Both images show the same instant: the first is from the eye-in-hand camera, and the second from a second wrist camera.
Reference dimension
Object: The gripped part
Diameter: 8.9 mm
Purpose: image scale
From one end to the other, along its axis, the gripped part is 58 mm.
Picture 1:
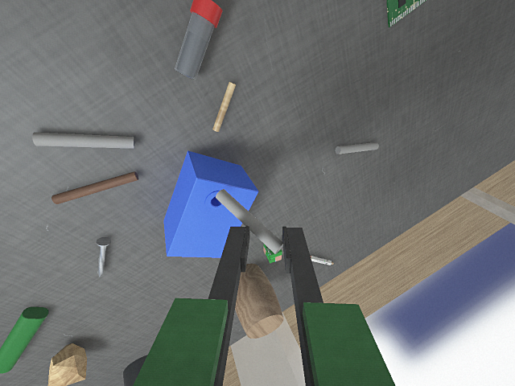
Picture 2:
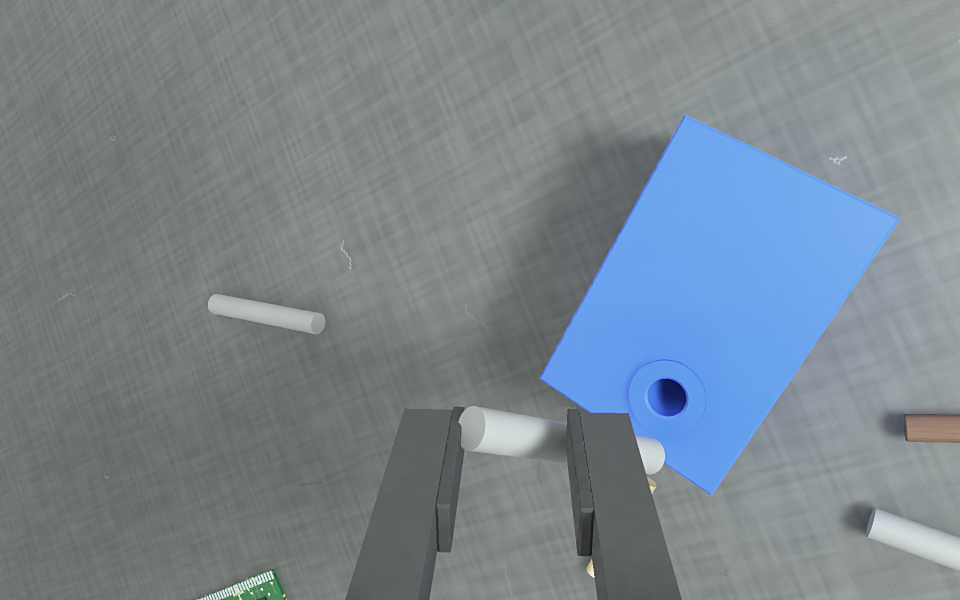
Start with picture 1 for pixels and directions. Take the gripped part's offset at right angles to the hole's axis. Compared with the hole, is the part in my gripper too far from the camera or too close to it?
It's too close to the camera.

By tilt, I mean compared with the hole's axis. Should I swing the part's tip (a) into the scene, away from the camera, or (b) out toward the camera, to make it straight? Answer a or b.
a

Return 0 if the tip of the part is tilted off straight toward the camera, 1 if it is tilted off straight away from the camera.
0

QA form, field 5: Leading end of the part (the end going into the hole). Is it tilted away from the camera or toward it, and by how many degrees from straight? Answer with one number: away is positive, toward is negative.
-23°

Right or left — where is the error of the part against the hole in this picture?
Right

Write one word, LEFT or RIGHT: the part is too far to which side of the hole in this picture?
RIGHT

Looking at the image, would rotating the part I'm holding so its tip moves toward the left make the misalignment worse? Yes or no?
Yes

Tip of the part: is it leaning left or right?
Left.

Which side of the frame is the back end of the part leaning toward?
Right
